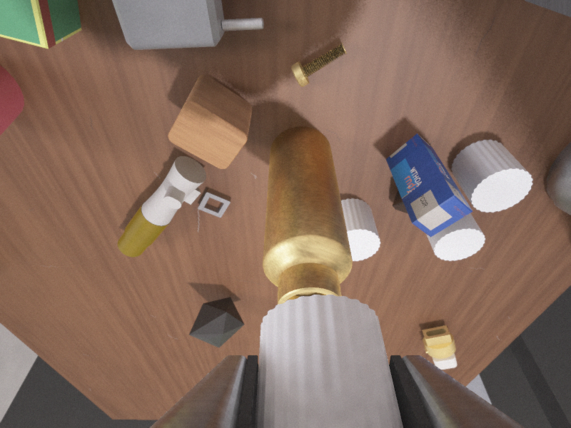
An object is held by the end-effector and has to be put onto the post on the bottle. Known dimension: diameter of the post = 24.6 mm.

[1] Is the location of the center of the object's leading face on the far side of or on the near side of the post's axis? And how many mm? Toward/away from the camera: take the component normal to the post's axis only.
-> 26.8 mm to the near side
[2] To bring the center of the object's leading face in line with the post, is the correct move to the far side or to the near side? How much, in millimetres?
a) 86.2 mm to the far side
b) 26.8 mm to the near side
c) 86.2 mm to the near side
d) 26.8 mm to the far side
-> d
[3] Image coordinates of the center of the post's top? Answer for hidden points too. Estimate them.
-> [310, 307]
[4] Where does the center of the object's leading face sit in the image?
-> [319, 327]
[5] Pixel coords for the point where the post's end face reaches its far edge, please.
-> [311, 323]
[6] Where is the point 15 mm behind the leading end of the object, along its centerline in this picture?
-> [324, 386]
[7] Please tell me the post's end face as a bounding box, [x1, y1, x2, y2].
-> [279, 289, 341, 323]
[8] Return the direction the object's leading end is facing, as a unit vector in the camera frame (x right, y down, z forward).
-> [0.00, -0.68, 0.73]
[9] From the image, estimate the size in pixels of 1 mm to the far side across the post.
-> 1.4
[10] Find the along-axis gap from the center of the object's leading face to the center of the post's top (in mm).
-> 22.3
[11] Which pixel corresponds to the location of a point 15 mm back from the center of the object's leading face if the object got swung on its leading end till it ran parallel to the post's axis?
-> [324, 386]
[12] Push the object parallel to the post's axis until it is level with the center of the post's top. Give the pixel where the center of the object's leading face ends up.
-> [314, 262]
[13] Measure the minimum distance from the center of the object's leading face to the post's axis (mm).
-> 26.9
